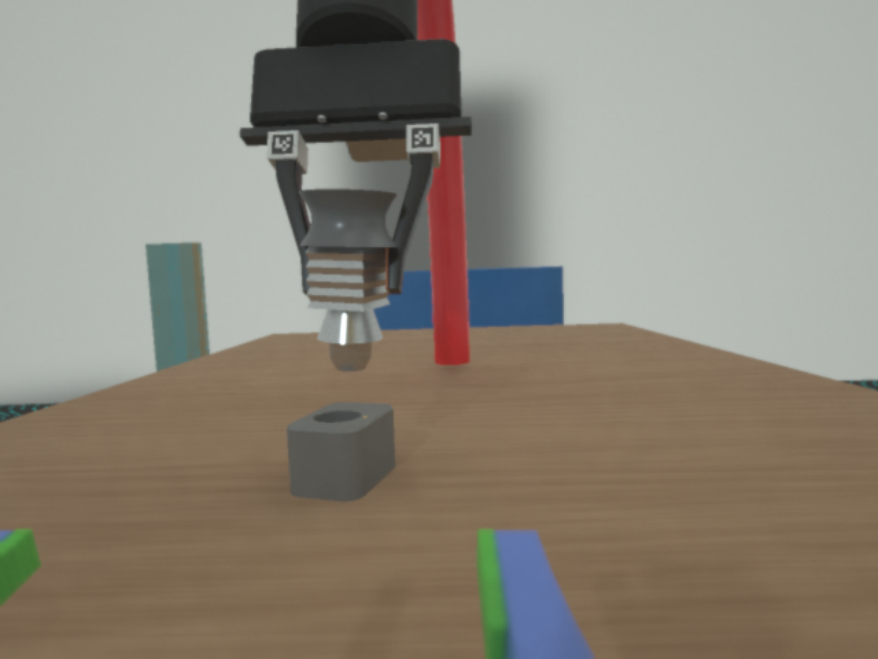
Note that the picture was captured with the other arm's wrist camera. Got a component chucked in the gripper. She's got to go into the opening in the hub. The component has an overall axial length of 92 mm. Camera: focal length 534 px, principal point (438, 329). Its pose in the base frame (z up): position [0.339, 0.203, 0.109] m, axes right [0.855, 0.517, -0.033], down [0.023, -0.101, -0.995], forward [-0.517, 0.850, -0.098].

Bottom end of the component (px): (350, 368)
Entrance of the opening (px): (337, 415)
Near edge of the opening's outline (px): (337, 422)
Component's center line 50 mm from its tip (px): (349, 275)
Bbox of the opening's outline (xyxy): [313, 410, 361, 422]
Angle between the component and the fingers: 22°
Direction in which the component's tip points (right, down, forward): [-0.02, 0.99, 0.16]
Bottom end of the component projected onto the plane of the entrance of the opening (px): (353, 414)

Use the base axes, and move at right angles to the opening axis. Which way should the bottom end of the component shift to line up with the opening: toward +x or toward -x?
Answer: -x

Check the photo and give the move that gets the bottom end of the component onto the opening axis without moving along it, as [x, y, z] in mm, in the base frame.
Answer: [-5.4, -6.4, 0.0]

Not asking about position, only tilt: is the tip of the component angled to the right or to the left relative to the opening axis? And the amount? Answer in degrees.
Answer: Left, 2°

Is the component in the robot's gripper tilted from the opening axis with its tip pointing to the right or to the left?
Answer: Left

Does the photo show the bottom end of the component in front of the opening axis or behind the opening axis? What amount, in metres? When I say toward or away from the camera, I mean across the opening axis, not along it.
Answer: Can't tell exactly from this view: somewhere between 0.0020 m in front and 0.0110 m behind. A closer look or another angle would help.

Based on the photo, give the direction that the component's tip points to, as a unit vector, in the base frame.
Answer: [-0.08, 0.03, -1.00]
